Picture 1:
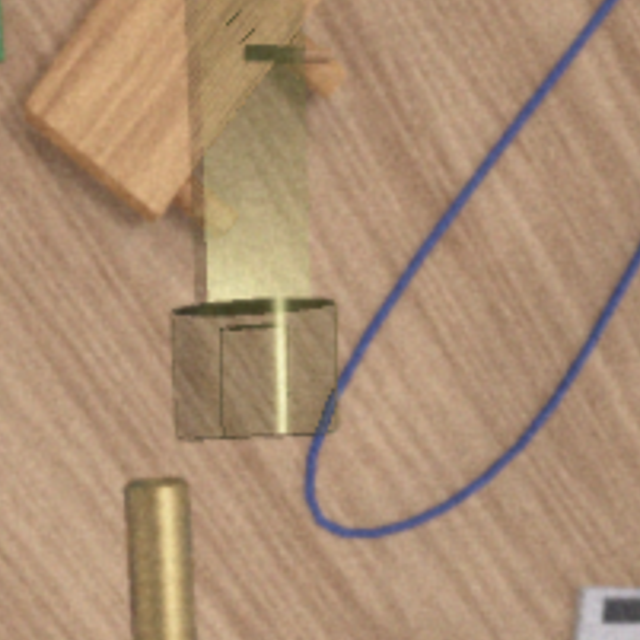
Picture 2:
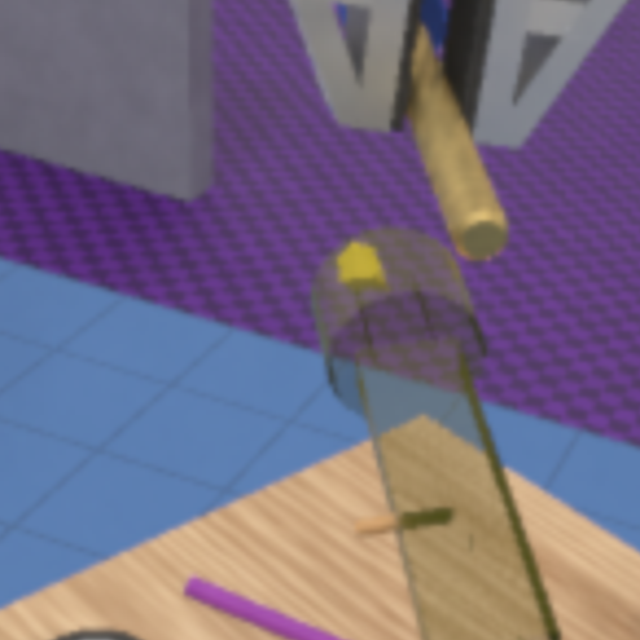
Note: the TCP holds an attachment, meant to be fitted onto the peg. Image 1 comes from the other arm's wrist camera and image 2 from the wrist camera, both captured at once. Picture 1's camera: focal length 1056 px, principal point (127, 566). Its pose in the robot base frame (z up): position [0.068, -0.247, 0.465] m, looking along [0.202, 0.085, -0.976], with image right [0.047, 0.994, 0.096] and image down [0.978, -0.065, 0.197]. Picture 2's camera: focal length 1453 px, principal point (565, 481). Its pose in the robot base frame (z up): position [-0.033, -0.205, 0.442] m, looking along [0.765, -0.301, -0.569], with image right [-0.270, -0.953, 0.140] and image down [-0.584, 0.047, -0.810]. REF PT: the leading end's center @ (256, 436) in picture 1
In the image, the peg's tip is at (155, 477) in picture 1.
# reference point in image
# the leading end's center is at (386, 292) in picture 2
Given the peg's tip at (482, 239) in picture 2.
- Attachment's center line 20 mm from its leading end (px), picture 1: (248, 173)
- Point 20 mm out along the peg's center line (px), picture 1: (141, 204)
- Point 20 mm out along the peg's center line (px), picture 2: (539, 381)
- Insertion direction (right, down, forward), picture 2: [-0.26, -0.66, 0.71]
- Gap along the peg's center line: 2.7 mm
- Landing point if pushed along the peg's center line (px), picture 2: (381, 274)
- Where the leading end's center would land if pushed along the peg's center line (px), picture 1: (257, 470)

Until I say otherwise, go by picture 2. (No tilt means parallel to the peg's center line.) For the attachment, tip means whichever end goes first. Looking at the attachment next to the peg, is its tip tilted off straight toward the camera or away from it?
Its tip is tilted off away from the camera.

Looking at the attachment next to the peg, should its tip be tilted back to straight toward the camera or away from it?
Its tip should be tilted back toward the camera.

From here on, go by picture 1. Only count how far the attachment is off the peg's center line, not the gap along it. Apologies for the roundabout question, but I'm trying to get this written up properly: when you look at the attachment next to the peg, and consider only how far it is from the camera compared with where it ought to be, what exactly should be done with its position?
Move it closer to the camera
